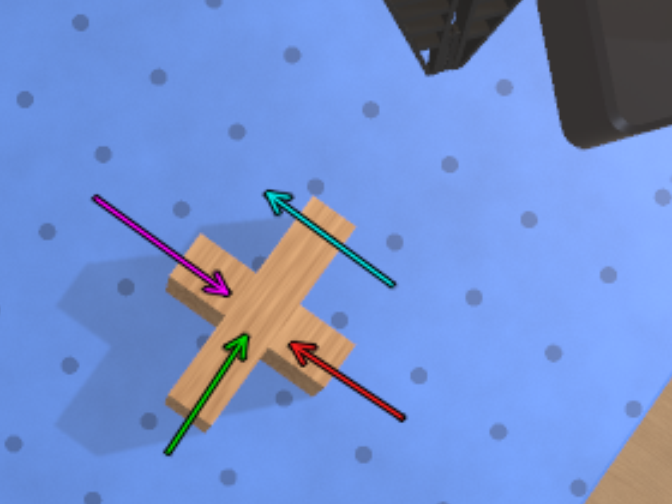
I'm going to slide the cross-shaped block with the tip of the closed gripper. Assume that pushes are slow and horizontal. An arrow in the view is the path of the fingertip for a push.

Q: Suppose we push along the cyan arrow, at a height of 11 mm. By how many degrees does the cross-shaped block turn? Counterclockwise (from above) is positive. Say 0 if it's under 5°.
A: 46
